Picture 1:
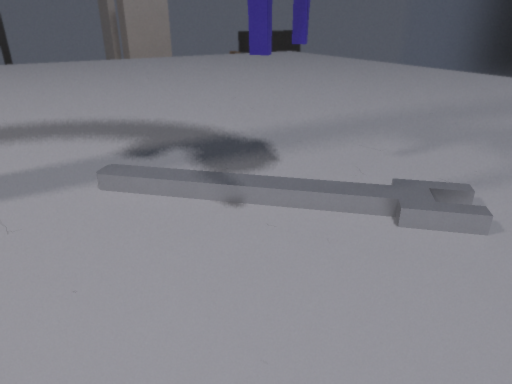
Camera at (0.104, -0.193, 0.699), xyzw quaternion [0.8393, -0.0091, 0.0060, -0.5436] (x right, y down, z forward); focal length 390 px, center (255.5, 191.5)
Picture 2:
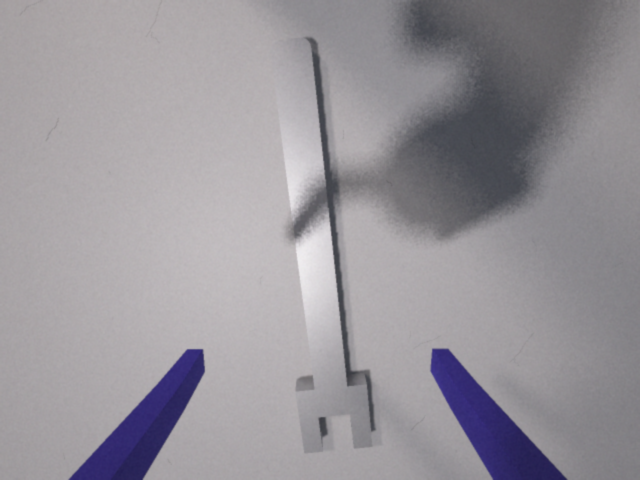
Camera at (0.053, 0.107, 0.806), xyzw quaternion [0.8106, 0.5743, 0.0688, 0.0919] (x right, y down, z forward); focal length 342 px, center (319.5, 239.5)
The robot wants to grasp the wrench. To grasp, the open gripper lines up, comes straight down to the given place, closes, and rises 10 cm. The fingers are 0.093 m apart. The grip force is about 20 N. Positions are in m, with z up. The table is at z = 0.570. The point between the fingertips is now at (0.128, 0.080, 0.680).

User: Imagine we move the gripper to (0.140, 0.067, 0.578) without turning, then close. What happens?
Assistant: It's held firmly, and lifts cleanly.
